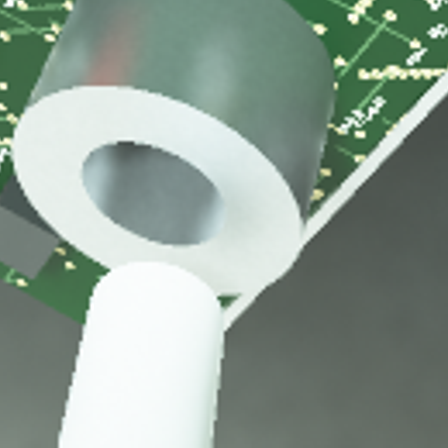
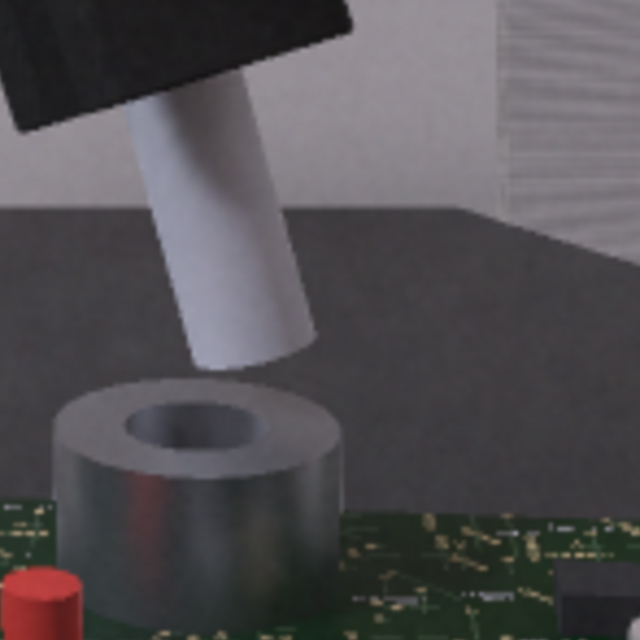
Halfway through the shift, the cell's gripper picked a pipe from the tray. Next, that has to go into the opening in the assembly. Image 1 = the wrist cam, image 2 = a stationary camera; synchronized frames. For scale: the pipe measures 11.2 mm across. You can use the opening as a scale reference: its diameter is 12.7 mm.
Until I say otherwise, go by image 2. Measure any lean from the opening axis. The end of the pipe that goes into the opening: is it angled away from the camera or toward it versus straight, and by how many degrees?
Toward the camera, 4°

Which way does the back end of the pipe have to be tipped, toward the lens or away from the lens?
Toward the lens

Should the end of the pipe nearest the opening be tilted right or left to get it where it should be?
left

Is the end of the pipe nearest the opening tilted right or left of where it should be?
right

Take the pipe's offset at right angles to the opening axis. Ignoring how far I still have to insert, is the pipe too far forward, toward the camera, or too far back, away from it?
It's too far back.

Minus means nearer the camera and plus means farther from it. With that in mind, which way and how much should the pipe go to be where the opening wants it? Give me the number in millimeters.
-5 mm

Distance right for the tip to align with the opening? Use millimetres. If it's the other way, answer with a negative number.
-5

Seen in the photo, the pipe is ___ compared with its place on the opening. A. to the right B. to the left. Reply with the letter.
A
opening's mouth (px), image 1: (152, 194)
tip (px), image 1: (157, 315)
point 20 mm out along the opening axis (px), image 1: (70, 428)
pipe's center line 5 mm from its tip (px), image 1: (148, 366)
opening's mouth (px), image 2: (195, 426)
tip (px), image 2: (254, 348)
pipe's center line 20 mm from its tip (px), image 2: (197, 143)
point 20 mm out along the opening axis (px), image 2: (193, 218)
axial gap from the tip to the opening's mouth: 6 mm
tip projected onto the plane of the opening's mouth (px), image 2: (254, 410)
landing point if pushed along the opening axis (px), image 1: (177, 251)

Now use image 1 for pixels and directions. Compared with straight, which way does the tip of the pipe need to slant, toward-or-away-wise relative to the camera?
Toward the camera

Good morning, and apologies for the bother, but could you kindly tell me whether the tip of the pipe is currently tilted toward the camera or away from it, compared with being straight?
Away
